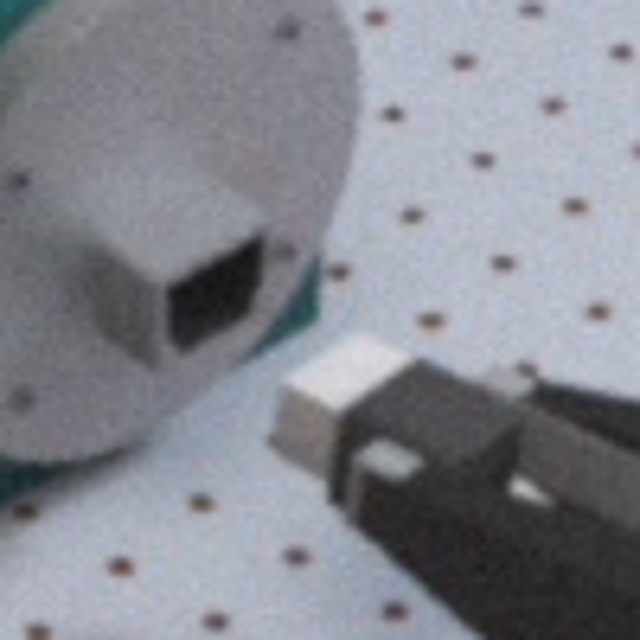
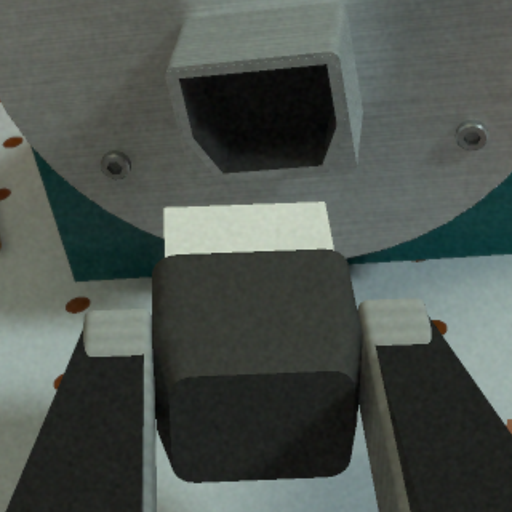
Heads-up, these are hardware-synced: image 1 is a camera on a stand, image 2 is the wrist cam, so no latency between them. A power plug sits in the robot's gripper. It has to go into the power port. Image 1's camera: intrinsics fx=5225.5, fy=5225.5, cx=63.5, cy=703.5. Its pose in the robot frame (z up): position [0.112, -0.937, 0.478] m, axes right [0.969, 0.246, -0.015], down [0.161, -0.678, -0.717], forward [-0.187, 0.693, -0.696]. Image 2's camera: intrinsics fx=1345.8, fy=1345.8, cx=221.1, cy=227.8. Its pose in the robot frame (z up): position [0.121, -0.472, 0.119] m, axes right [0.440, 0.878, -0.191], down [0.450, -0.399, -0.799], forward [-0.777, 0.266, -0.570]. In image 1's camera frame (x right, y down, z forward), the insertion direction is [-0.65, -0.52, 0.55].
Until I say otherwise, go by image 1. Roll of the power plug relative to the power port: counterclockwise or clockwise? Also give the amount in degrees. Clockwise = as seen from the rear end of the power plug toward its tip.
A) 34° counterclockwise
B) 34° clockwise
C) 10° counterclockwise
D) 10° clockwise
D
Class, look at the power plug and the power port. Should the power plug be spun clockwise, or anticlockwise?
anticlockwise
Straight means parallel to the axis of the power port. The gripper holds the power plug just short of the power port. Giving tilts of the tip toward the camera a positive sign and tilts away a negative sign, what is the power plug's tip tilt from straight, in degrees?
+7°
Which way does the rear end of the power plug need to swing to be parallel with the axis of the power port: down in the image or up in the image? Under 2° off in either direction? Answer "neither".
down
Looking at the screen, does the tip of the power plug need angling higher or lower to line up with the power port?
Higher
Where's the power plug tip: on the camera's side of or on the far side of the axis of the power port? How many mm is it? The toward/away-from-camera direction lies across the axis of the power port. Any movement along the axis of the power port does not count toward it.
3.4 mm to the far side
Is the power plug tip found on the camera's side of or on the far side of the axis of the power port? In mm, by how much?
3.4 mm to the far side
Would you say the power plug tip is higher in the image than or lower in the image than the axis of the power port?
lower
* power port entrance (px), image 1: x=214, y=298
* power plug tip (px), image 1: x=312, y=398
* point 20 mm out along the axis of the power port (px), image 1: x=318, y=372
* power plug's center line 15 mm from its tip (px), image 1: x=405, y=446
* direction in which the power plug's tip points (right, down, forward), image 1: [-0.78, -0.43, 0.45]
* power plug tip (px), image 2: x=244, y=253
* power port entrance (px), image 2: x=262, y=121
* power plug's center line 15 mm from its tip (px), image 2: x=253, y=343
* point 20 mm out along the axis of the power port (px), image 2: x=239, y=222
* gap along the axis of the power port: 19.4 mm
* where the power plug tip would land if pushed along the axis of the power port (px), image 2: x=265, y=154
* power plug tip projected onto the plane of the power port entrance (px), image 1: x=212, y=327
